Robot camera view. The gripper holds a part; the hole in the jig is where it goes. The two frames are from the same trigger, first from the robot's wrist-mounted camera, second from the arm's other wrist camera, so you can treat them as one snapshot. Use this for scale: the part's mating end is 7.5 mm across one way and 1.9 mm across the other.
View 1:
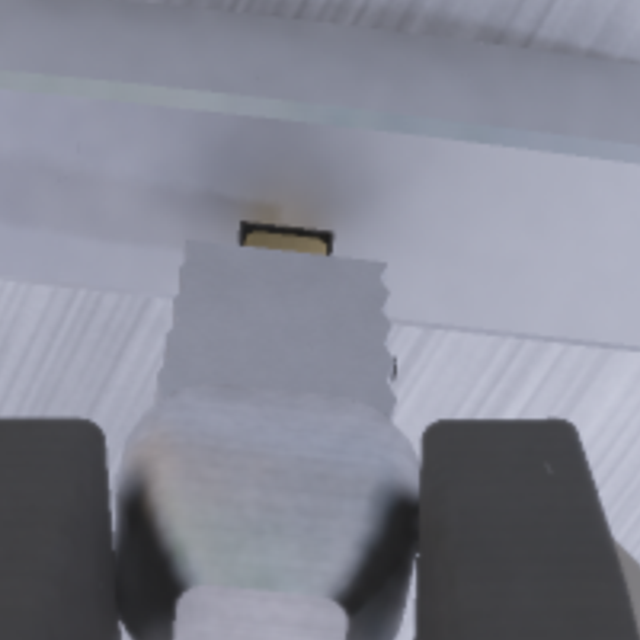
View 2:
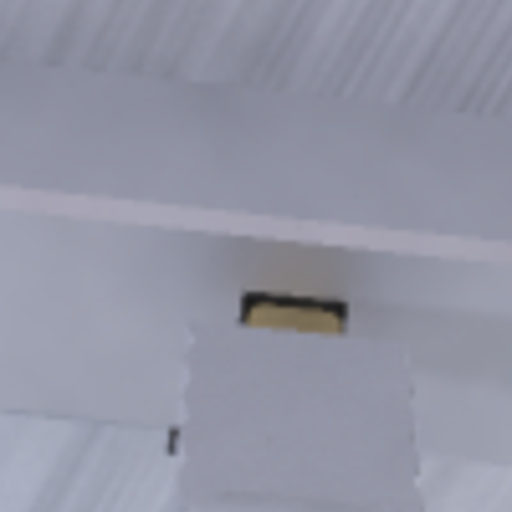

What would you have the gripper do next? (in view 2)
It's lined up and straight, so slide it straight in.
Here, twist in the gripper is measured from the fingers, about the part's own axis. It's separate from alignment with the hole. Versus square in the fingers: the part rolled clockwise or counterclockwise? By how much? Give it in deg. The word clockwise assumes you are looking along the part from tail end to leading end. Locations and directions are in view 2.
7 degrees clockwise
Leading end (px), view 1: [285, 242]
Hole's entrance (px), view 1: [285, 242]
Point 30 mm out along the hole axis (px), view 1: [274, 407]
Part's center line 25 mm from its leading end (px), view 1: [276, 374]
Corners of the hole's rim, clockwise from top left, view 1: [244, 225], [330, 235], [326, 259], [241, 250]
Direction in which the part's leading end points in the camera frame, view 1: [0.01, -0.47, 0.88]
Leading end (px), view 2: [293, 315]
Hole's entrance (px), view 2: [293, 313]
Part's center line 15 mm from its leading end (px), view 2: [294, 406]
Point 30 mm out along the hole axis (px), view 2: [296, 508]
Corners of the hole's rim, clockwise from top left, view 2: [247, 295], [344, 305], [339, 332], [243, 322]
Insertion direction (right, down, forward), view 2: [-0.03, -0.39, 0.92]
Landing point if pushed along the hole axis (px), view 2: [293, 315]
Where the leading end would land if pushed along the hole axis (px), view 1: [285, 241]
